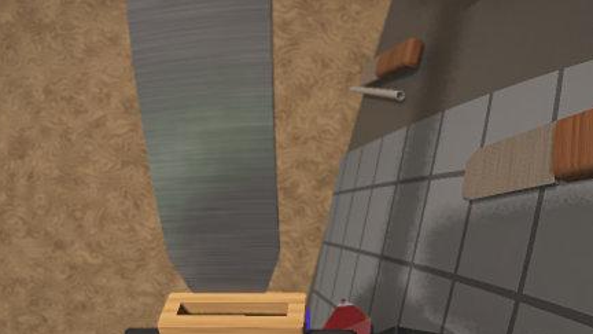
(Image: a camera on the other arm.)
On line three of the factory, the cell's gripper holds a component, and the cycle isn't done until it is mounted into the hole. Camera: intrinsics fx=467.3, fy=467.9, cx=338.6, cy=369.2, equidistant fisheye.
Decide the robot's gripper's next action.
It's lined up and straight, so slide it straight in.
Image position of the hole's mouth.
(231, 308)
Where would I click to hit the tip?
(229, 291)
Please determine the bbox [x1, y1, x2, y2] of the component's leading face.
[192, 289, 266, 293]
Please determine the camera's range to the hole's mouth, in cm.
8.5 cm
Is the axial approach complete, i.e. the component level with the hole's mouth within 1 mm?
no
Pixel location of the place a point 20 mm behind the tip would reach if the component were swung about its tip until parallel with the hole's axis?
(214, 188)
